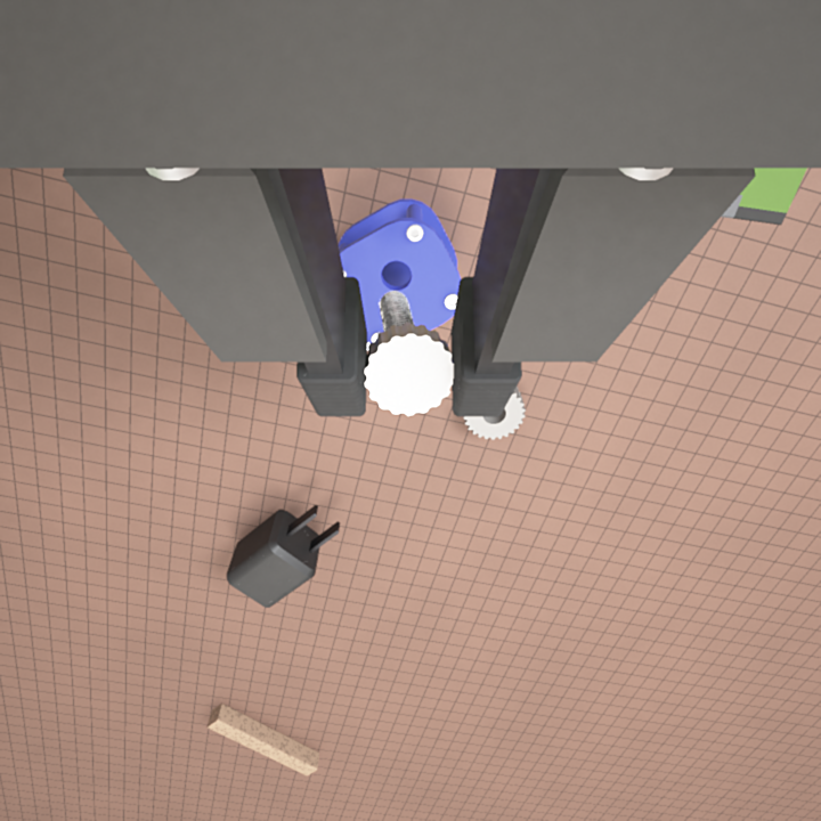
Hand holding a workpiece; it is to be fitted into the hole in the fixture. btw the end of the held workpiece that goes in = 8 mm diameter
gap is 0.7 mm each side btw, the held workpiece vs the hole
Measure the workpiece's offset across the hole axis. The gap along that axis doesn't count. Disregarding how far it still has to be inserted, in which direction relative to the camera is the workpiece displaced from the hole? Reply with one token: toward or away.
toward
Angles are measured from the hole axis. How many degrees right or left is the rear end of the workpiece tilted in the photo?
6° right.
